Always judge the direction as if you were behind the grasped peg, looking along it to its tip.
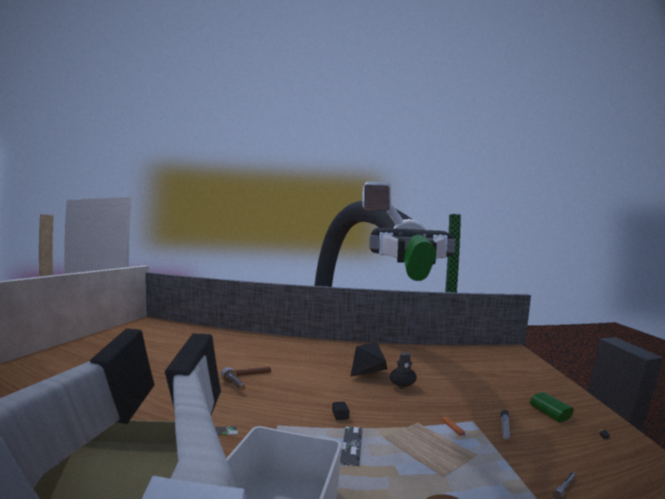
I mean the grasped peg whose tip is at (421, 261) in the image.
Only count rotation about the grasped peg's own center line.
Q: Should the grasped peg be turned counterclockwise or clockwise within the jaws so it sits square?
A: clockwise
